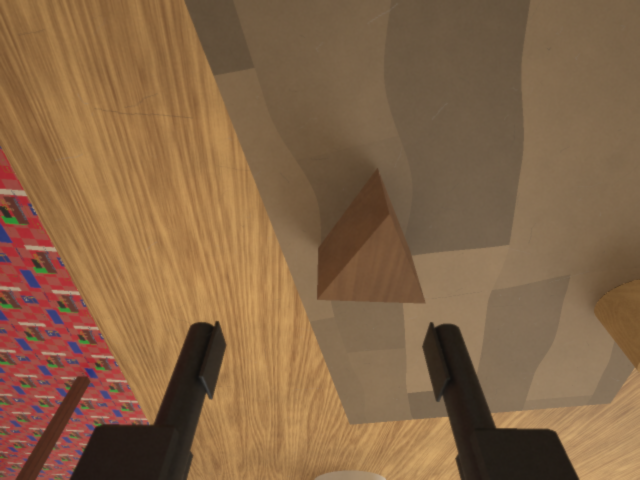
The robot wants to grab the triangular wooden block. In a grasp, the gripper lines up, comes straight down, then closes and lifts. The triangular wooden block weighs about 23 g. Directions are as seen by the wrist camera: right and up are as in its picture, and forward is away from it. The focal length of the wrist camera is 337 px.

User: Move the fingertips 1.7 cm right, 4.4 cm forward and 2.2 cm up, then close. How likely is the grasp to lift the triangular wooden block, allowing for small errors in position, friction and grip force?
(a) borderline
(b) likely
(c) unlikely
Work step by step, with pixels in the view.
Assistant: Open fingertips: [286, 260] and [433, 260]
Their height above the table: 1.5 cm
Way in: clear.
The fingers overlap it by 1.9 cm from their tips.
Width at the pads: 4.5 cm
Once gripped, the pads press on it about 10° from head-on.
Weight: about 23 g
Center of mass: [372, 248], 1.2 cm horizontally from the middle of where it's gripped
The pads can hold that.
Answer: b
